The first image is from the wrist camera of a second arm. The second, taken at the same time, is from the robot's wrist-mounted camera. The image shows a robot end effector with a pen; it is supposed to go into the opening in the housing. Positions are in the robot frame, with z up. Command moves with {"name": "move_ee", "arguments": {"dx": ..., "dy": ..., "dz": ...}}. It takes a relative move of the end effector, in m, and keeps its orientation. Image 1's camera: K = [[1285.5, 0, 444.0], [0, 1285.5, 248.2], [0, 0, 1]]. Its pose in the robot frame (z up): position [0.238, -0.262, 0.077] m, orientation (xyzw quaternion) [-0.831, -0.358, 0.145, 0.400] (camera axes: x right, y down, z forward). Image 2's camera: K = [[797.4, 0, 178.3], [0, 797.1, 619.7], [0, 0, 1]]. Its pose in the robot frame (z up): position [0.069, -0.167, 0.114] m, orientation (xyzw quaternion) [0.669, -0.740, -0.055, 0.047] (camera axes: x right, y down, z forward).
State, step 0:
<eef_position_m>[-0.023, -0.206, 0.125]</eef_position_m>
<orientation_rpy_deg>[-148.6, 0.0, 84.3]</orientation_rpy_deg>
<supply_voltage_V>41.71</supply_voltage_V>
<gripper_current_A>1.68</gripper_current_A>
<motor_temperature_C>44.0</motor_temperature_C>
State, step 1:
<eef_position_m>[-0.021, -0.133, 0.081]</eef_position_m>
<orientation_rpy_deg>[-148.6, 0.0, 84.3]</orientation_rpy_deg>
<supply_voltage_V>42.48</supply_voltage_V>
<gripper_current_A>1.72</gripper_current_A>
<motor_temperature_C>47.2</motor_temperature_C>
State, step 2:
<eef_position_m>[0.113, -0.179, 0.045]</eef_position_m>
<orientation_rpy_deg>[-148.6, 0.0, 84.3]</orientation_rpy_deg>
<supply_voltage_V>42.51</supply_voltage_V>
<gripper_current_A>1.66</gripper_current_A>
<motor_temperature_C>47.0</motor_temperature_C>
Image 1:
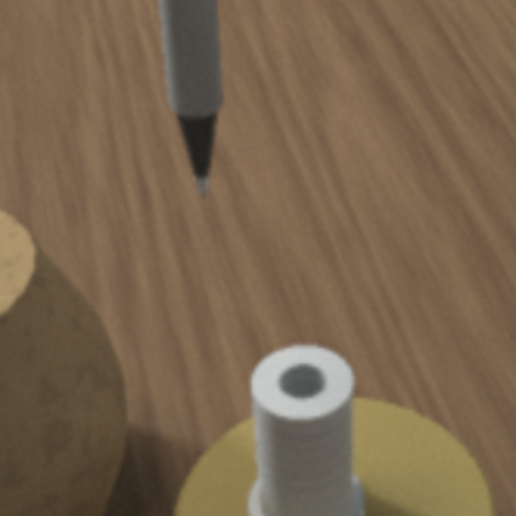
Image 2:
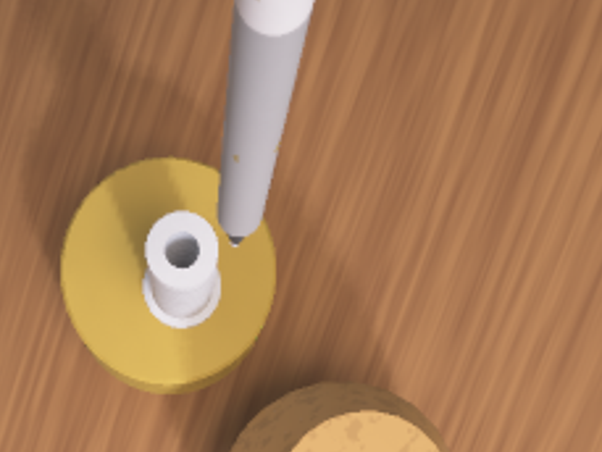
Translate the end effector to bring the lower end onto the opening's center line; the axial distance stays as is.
{"name": "move_ee", "arguments": {"dx": 0.011, "dy": 0.008, "dz": 0.000}}
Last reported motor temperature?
47.0 C
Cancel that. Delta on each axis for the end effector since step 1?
[0.134, -0.046, -0.036]
